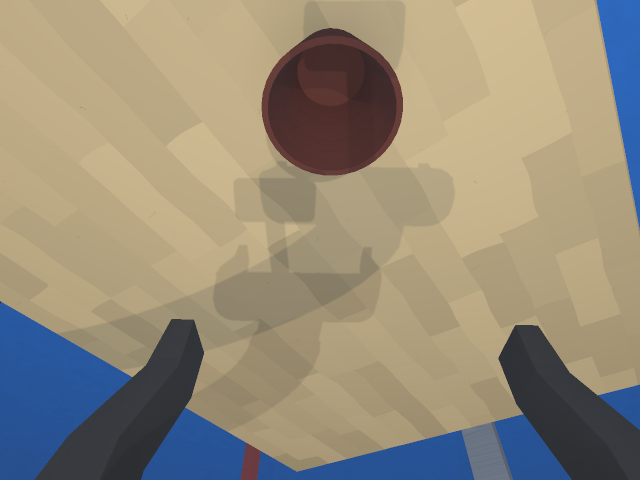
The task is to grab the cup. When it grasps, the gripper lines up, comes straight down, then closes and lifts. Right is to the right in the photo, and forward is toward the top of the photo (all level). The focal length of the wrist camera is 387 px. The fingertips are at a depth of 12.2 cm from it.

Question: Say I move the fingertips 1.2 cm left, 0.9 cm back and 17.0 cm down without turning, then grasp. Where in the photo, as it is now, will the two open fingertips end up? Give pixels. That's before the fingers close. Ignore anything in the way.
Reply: (248, 135) and (393, 137)

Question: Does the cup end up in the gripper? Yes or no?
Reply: No

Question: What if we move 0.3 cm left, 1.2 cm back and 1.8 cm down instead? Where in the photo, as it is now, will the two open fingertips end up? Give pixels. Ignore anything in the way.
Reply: (208, 317) and (469, 321)

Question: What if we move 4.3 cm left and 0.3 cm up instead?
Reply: (59, 343) and (370, 349)

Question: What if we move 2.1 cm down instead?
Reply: (214, 289) and (485, 294)

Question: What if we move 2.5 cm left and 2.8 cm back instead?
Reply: (145, 383) and (412, 388)
